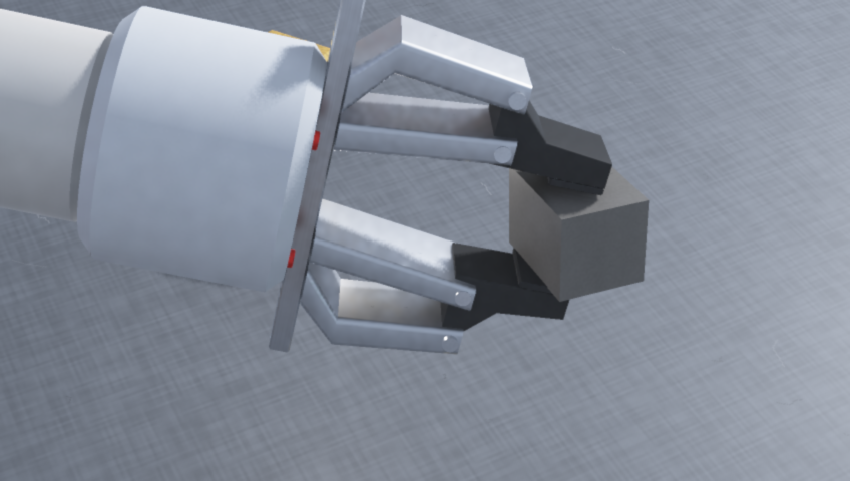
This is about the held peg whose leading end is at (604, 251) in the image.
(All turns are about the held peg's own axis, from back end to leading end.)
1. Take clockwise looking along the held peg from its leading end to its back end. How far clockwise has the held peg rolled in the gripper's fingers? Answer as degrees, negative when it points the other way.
-16.0

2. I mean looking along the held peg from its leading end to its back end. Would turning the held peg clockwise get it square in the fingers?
yes

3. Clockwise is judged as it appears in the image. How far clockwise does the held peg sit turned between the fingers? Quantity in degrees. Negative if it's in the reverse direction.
-16.0

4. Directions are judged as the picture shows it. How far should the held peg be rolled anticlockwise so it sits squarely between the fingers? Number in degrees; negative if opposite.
-16.0
